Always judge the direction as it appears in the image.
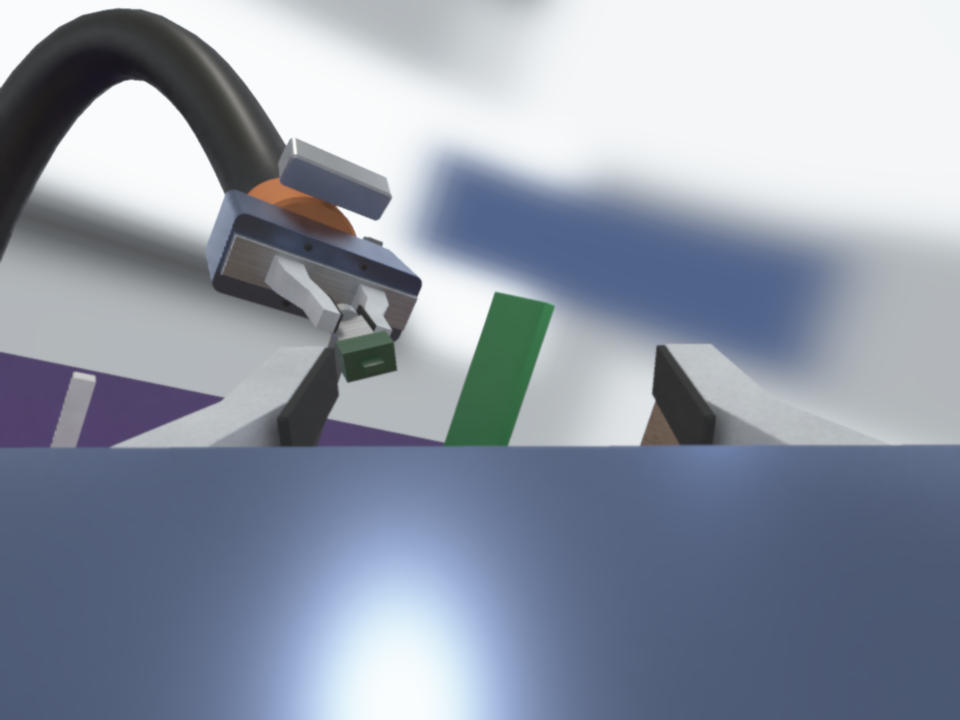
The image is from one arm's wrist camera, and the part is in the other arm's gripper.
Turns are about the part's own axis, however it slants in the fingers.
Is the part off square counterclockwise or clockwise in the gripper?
counterclockwise

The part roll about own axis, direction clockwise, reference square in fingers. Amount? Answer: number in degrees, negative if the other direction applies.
-30.5

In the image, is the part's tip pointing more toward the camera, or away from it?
toward
